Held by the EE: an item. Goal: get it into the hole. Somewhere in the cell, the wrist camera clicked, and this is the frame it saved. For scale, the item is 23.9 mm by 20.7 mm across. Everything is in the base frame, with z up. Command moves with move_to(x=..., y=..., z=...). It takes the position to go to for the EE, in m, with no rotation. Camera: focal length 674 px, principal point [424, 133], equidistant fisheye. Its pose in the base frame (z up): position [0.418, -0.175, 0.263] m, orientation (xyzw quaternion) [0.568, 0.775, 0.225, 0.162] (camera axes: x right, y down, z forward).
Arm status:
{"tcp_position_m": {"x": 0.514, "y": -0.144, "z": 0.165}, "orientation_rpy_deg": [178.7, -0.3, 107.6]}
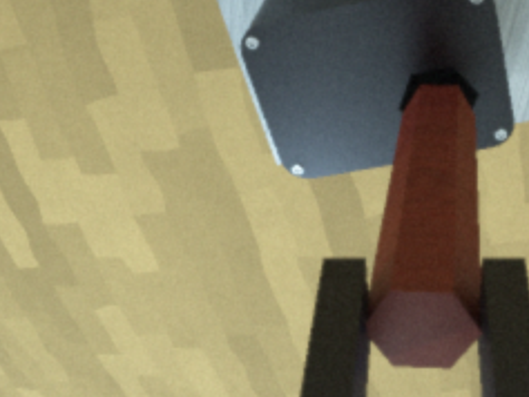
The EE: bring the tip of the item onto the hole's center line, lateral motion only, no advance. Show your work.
Now at {"x": 0.514, "y": -0.144, "z": 0.165}
Move by {"x": 0.001, "y": 0.001, "z": 0.000}
x: 0.514 + 0.001 = 0.515
y: -0.144 + 0.001 = -0.143
z: 0.165 + 0.000 = 0.165
=> move_to(x=0.515, y=-0.143, z=0.165)
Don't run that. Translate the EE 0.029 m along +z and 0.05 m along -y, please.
move_to(x=0.514, y=-0.194, z=0.194)
